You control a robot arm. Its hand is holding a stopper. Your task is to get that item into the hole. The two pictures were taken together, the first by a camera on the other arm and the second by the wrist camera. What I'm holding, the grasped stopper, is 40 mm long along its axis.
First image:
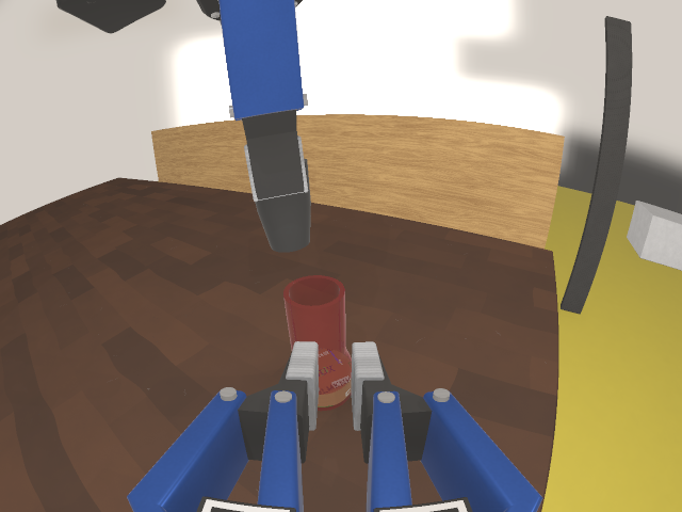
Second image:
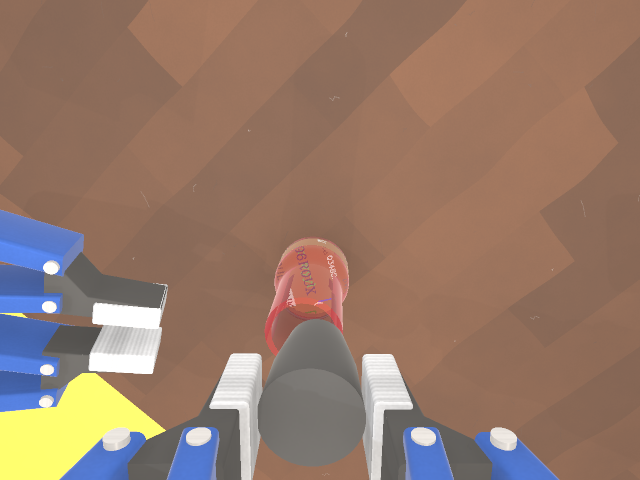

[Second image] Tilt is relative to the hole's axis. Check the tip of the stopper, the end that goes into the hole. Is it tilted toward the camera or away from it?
Away from it
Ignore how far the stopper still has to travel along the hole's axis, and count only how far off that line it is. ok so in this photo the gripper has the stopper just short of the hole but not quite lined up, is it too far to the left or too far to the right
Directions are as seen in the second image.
too far to the right
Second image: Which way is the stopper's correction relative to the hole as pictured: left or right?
Left
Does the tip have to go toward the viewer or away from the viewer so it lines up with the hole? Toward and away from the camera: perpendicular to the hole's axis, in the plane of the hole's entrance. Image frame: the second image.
Away
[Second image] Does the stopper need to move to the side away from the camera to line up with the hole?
Yes
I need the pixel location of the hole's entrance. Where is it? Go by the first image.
(314, 290)
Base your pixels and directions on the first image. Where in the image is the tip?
(290, 243)
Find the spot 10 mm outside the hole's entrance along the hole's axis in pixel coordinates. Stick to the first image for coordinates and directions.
(312, 274)
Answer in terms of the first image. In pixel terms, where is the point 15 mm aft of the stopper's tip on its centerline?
(285, 215)
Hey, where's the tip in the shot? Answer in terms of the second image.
(316, 346)
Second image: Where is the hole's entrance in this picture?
(303, 333)
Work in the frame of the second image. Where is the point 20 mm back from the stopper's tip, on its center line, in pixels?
(314, 376)
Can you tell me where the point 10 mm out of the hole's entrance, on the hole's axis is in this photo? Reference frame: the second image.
(301, 346)
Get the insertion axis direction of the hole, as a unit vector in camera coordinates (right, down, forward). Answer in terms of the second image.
[0.04, -0.27, 0.96]
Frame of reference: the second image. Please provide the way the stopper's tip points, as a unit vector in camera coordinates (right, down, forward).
[0.03, -0.20, 0.98]
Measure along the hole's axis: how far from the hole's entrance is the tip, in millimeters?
25.7 mm
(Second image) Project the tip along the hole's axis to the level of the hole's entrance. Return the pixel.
(319, 313)
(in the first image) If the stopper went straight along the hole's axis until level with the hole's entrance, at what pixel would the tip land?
(294, 287)
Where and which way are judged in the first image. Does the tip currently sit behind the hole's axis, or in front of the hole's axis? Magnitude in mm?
Behind, 5.6 mm
